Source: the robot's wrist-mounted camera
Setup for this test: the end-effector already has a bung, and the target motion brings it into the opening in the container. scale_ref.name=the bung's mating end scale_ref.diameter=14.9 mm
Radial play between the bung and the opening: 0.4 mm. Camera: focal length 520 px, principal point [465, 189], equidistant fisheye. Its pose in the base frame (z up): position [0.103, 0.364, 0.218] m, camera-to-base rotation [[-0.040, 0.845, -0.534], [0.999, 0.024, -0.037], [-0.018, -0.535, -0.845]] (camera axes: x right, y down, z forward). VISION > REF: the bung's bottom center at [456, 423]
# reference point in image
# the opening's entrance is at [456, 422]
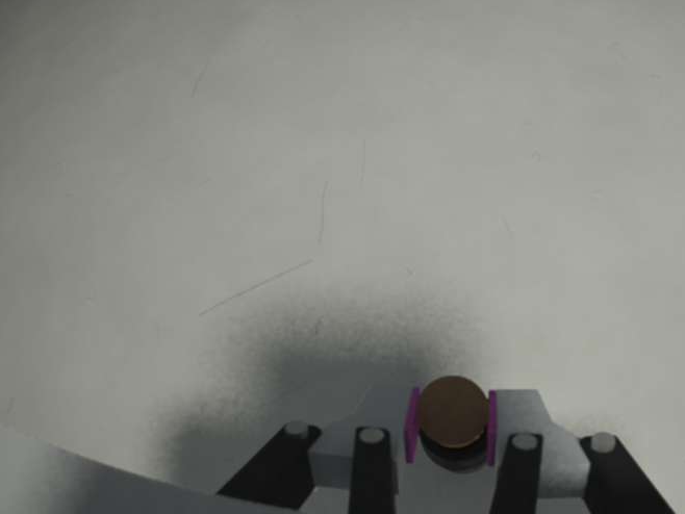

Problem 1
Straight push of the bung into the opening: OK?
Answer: Yes. It's lined up and straight, so push it straight in.

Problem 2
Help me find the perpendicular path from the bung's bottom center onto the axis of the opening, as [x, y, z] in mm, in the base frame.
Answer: [-0.3, 0.0, 0.0]

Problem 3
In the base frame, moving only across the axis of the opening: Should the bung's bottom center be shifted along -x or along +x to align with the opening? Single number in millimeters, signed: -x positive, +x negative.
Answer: 0.3

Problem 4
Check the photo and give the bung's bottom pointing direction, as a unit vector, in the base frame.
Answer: [0.00, 0.00, -1.00]

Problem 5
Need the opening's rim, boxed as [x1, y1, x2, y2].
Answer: [426, 393, 486, 451]

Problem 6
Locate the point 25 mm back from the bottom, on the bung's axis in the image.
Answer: [452, 410]

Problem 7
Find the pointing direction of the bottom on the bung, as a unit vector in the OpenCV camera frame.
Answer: [0.02, 0.54, 0.84]

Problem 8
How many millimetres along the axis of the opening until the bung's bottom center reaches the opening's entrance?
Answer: Hard to tell when looking along the axis: probably 0 to 5 mm. A side view would settle it.

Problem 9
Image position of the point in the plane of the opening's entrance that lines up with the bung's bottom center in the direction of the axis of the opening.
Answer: [456, 423]

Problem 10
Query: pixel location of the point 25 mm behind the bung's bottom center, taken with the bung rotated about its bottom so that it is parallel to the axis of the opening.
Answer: [452, 410]

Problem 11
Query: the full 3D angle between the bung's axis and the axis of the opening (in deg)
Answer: 0°
